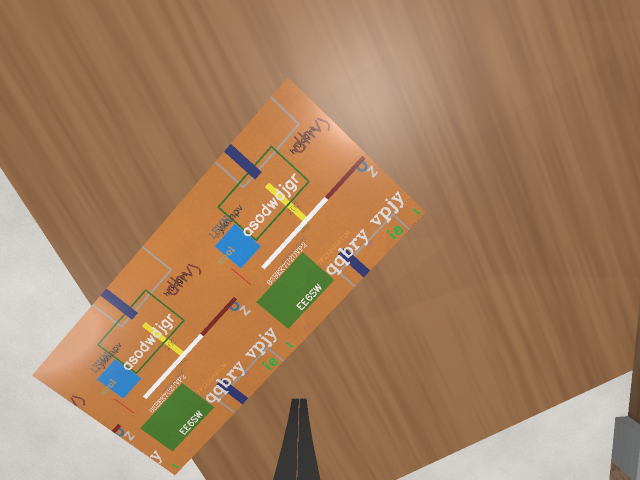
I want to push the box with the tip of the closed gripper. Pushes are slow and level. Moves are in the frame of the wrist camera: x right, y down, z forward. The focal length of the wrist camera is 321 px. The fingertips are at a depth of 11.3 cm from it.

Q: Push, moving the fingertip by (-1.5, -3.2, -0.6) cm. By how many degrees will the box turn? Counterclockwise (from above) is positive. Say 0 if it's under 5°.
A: 0
